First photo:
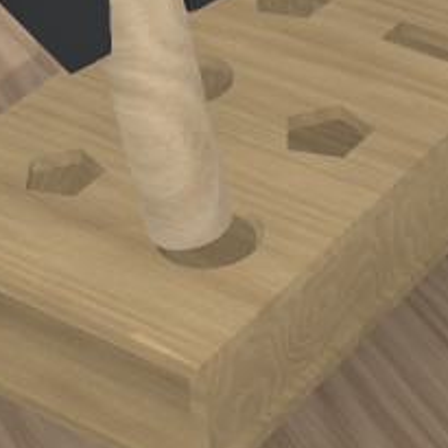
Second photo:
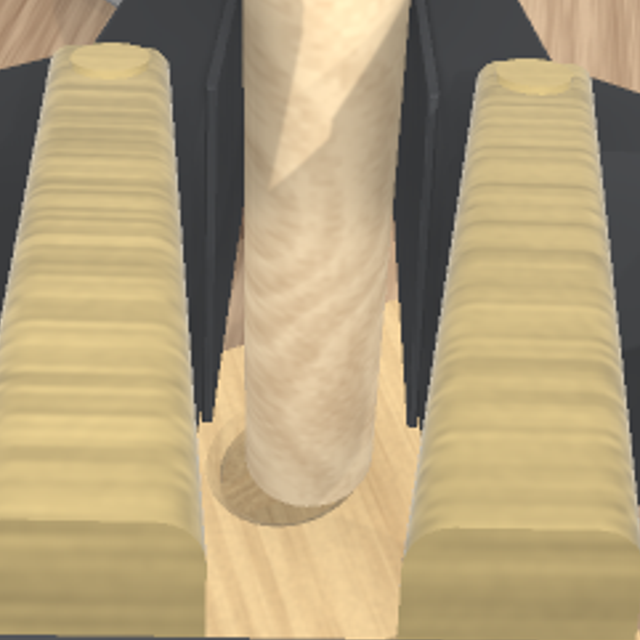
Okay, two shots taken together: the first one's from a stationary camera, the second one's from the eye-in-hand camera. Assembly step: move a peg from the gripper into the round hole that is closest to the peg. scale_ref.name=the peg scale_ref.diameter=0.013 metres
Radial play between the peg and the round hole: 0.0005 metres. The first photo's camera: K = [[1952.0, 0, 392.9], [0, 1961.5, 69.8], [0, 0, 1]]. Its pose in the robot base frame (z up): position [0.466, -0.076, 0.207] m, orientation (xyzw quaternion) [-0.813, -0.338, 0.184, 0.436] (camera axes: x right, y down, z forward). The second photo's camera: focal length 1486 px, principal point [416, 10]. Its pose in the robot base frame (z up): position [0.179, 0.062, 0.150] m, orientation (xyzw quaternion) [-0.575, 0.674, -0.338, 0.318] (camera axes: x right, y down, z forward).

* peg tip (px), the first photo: [190, 227]
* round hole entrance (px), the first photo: [209, 233]
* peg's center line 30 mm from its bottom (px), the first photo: [150, 62]
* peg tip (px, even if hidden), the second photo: [308, 456]
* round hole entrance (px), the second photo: [286, 458]
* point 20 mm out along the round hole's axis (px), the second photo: [267, 323]
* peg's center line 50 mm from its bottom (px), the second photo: [323, 91]
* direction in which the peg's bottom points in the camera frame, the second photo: [-0.07, 0.78, 0.62]
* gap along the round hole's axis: 2 mm
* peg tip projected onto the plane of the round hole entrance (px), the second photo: [310, 466]
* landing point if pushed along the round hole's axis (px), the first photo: [190, 235]
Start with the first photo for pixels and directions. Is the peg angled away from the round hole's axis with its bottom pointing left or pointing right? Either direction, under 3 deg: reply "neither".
right
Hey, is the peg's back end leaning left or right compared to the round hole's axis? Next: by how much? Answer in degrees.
left, 7 deg
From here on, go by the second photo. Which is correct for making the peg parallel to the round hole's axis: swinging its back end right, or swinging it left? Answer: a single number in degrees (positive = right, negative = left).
-6
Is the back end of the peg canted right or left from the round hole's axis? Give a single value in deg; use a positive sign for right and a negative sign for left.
+6
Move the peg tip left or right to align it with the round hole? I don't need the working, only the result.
left
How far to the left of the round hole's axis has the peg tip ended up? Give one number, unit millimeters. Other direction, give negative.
-2
